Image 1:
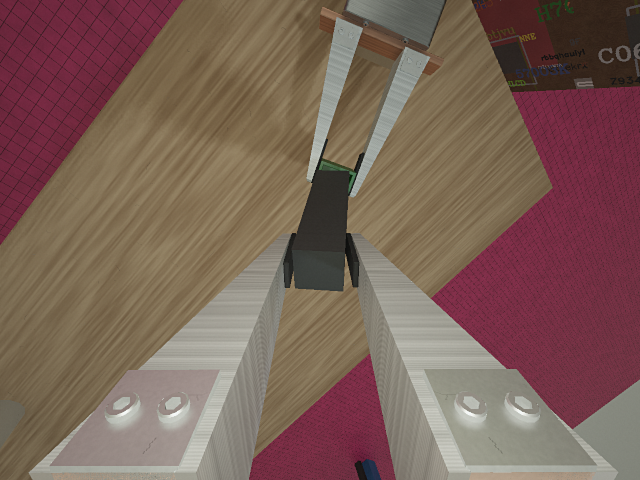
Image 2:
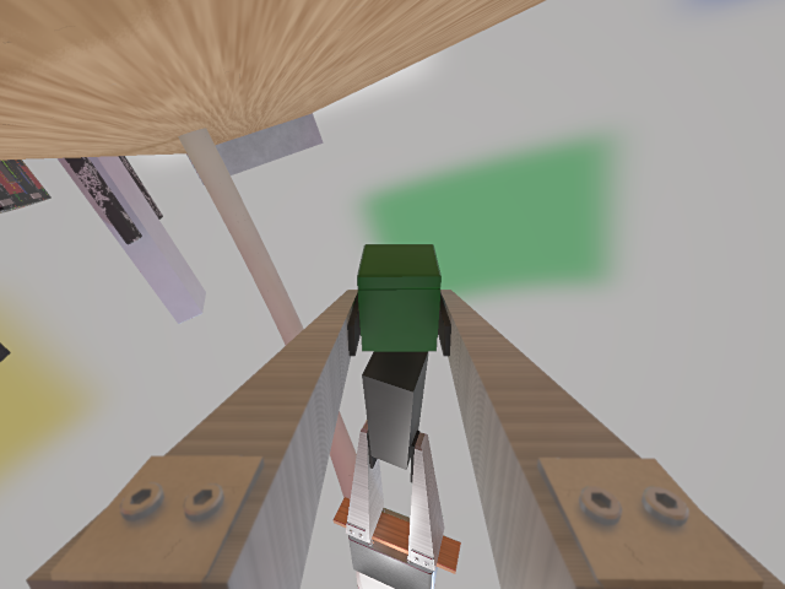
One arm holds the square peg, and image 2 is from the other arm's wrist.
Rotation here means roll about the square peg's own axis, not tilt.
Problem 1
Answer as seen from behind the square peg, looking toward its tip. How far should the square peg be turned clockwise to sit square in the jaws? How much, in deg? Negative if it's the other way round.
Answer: 0.8
